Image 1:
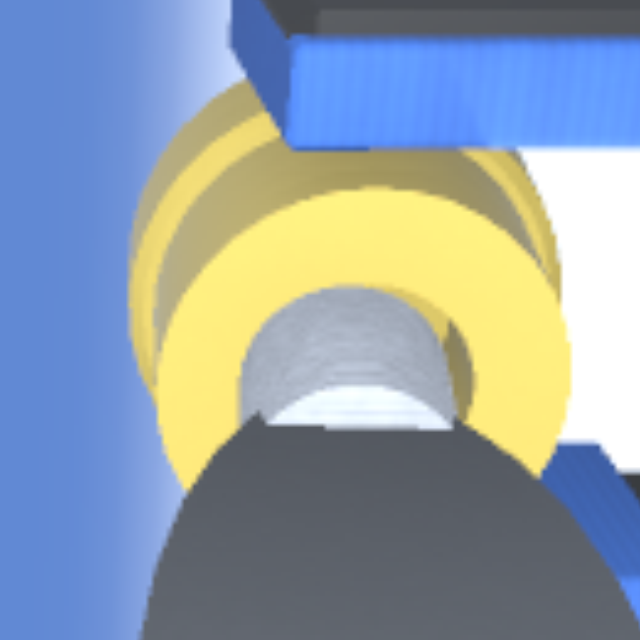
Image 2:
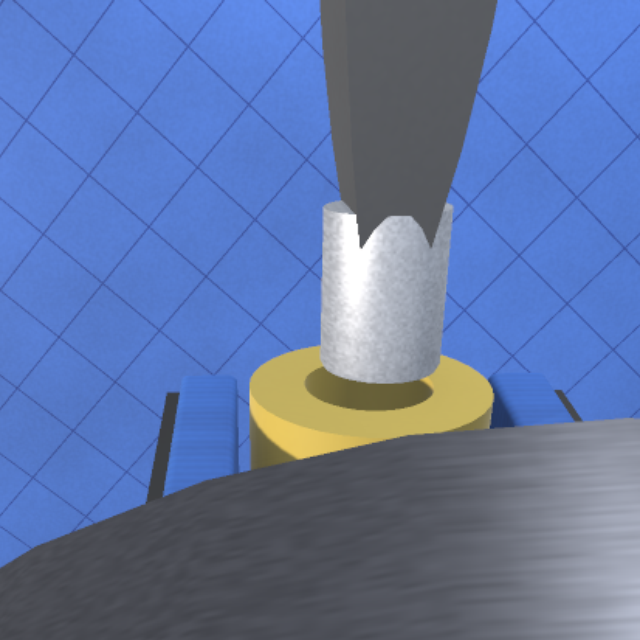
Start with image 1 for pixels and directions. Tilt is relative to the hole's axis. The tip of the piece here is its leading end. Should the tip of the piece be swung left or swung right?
It should be swung left.

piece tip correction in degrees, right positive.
-2.1

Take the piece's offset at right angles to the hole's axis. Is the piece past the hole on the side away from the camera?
No

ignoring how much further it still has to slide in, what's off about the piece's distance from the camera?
it's too close

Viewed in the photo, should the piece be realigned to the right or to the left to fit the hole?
Right

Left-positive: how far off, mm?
1.0 mm

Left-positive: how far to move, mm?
-1.0 mm
